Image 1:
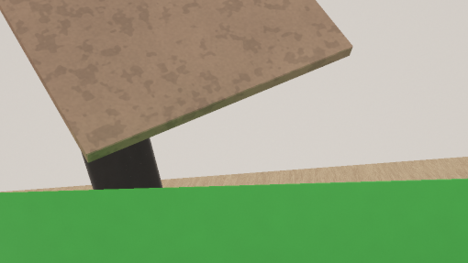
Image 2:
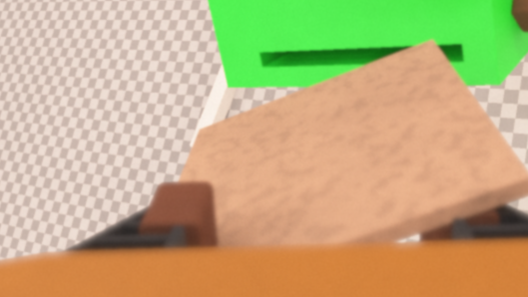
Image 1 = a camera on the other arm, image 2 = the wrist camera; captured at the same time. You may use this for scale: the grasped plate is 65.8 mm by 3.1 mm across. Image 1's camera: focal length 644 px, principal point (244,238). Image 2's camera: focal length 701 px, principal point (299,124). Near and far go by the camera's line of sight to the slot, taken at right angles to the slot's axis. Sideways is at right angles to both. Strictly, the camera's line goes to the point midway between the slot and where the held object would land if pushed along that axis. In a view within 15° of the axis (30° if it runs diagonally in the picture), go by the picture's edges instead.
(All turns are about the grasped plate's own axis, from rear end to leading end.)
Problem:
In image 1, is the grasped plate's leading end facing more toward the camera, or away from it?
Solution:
Toward
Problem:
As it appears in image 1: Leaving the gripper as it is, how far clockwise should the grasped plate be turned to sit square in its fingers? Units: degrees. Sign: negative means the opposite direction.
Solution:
-20
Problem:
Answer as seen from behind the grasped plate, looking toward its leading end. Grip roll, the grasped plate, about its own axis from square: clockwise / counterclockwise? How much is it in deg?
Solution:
Counterclockwise, 20°
